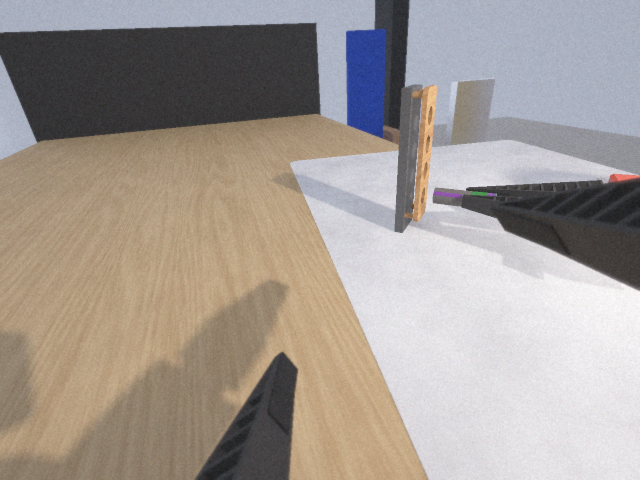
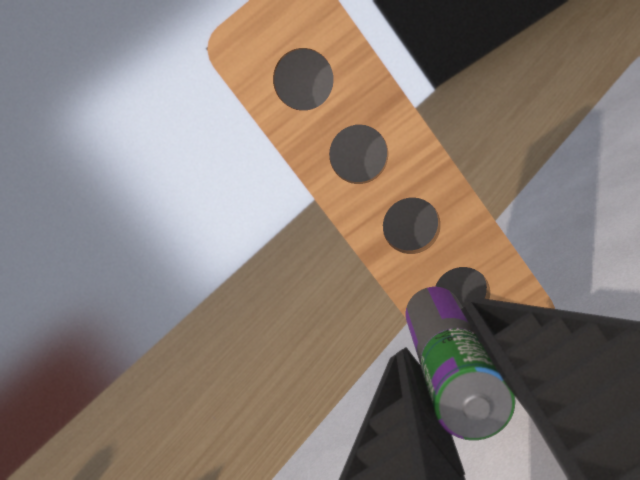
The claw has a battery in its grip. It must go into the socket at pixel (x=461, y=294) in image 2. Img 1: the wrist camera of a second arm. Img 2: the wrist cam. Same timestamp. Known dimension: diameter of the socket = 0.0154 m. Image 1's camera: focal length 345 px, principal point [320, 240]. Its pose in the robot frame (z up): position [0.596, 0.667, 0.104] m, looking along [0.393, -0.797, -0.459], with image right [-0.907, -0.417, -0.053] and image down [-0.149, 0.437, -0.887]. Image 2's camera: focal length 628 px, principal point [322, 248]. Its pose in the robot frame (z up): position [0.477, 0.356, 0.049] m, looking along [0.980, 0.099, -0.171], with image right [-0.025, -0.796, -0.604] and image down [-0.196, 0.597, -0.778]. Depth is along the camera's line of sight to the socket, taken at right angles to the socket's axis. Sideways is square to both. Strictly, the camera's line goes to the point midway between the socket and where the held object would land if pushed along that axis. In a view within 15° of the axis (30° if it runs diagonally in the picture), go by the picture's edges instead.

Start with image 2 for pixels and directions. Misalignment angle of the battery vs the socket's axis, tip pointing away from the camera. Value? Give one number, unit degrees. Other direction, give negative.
0

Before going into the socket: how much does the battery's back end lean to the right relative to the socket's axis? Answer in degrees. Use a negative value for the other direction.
0

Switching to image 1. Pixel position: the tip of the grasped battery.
[434, 195]

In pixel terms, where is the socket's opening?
[423, 195]

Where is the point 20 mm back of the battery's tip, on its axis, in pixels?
[457, 198]

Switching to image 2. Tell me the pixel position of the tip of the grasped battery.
[433, 312]

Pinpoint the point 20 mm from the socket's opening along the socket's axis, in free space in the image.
[478, 319]

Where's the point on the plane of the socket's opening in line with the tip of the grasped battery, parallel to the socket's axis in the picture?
[427, 299]

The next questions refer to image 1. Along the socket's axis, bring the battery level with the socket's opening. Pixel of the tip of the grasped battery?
[421, 193]
